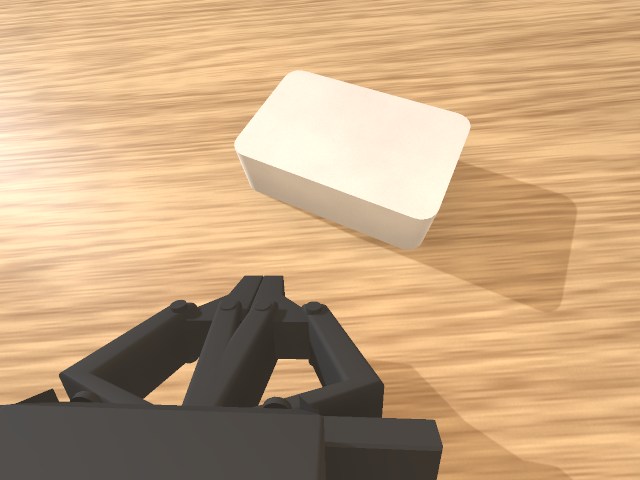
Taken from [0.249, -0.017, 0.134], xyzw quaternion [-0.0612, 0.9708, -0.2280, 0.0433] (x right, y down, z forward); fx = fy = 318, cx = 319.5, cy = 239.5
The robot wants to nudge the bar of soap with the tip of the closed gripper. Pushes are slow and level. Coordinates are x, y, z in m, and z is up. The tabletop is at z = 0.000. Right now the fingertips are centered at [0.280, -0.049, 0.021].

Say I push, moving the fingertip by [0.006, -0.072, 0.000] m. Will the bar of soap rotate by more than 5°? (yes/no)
yes

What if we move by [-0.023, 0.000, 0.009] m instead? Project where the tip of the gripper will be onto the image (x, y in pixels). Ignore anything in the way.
[324, 291]

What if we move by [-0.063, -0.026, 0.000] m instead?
[438, 246]
